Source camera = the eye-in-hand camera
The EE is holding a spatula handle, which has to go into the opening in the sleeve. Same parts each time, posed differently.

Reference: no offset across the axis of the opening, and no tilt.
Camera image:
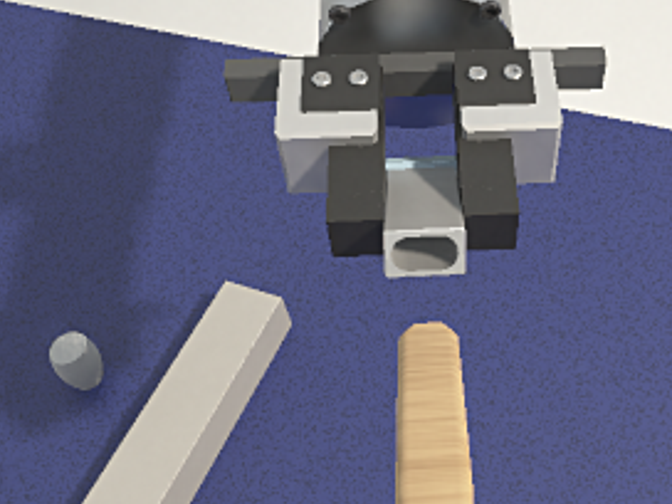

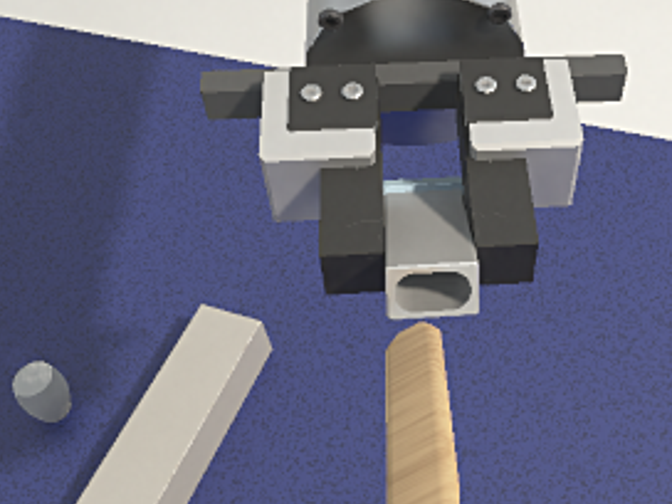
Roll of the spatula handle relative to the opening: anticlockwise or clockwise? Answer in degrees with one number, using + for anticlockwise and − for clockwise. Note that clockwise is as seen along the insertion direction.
26

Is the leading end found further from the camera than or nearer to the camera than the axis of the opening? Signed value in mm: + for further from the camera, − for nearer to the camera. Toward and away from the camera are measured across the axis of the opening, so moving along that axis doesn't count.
4.1
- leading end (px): (412, 332)
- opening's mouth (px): (432, 291)
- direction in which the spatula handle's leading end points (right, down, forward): [-0.10, -0.28, 0.96]

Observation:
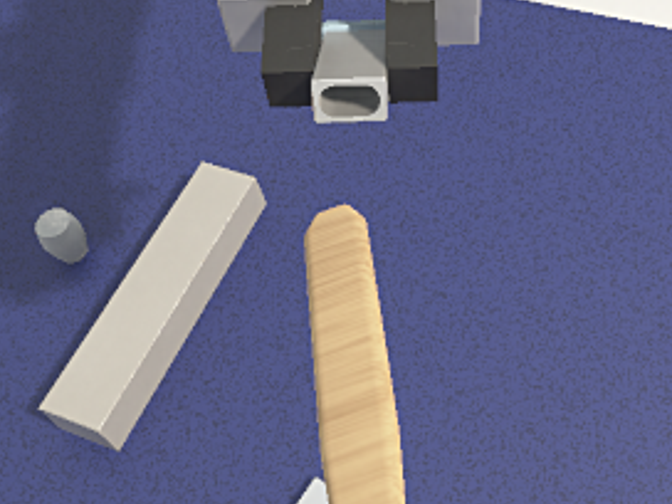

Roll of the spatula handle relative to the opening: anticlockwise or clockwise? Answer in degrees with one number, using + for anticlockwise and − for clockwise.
17

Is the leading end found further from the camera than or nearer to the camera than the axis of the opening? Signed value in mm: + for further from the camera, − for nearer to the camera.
-5.6
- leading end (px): (333, 213)
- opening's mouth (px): (349, 101)
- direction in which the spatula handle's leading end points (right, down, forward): [-0.20, -0.57, 0.80]

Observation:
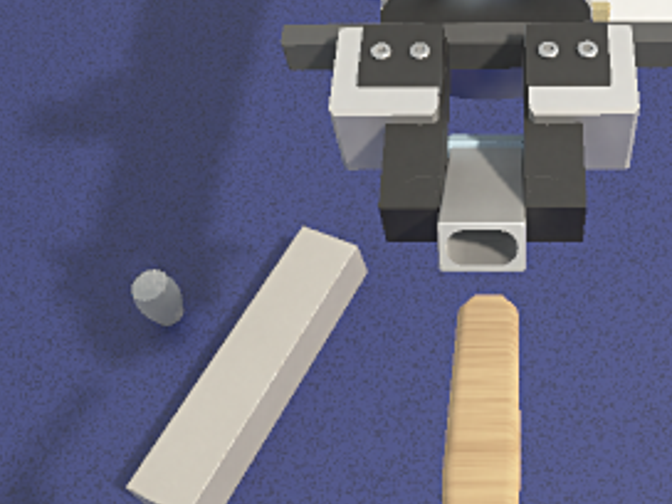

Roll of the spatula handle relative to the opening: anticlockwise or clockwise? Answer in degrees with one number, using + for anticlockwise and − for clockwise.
0

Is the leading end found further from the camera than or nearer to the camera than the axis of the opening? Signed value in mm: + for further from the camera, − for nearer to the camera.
0.4
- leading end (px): (488, 301)
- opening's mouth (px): (481, 248)
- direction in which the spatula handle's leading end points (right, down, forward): [0.03, -0.36, 0.93]

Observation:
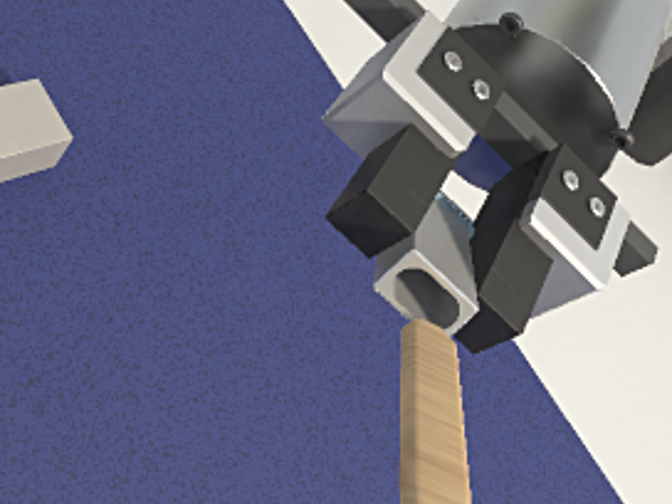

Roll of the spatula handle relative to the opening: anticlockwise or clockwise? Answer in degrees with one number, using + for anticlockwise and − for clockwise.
16

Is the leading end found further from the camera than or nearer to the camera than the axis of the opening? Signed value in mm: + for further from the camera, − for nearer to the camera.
3.8
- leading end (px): (428, 329)
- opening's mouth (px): (426, 299)
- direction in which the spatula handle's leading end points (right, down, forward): [-0.07, -0.29, 0.95]

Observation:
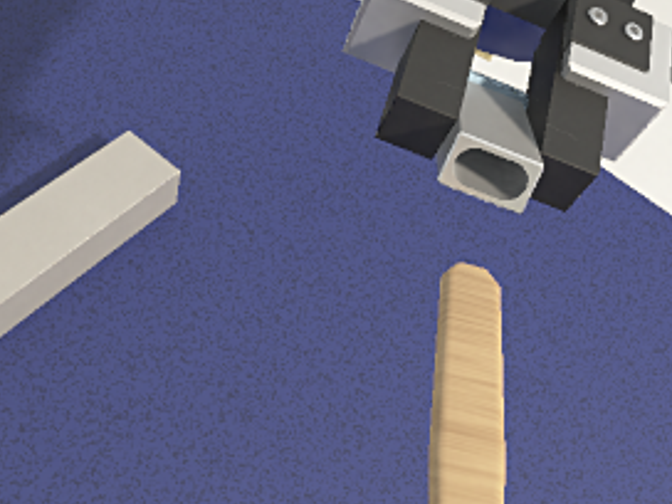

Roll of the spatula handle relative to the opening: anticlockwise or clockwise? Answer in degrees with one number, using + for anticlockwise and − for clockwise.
7

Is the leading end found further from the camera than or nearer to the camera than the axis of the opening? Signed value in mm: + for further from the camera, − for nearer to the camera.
11.6
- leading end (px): (470, 271)
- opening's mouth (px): (490, 174)
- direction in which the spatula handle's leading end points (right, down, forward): [0.01, -0.43, 0.90]
